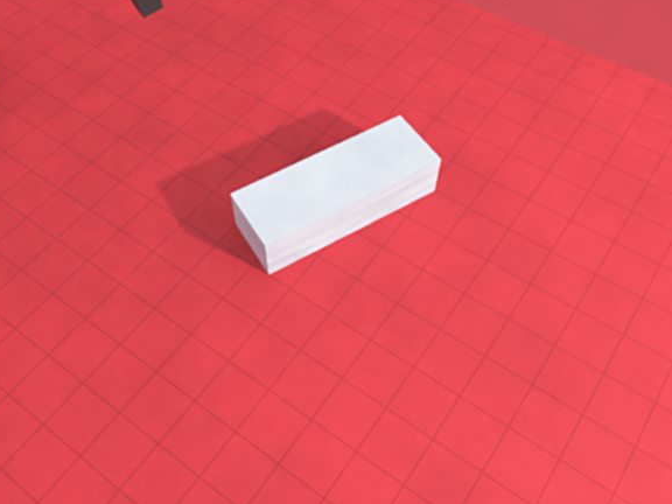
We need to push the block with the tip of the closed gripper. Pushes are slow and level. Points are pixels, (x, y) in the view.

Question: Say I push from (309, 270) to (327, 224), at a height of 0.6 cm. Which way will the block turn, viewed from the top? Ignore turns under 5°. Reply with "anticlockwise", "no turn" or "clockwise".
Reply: clockwise
